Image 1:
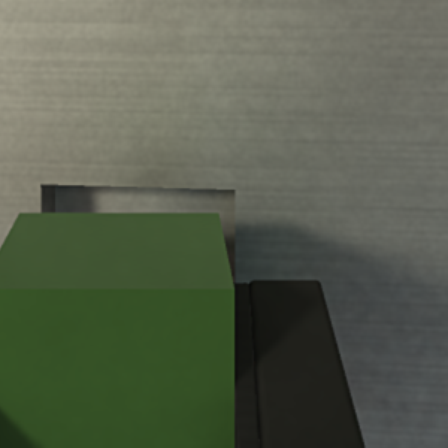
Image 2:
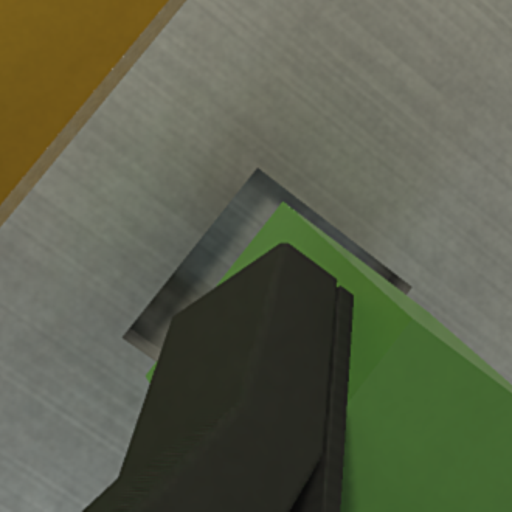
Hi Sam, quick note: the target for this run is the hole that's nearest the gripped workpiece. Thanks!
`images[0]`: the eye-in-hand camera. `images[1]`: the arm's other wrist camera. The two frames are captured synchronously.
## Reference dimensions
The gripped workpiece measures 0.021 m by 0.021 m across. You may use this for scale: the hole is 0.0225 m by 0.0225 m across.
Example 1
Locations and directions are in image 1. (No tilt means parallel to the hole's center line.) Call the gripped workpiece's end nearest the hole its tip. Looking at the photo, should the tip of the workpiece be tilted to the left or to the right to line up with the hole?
To the right.
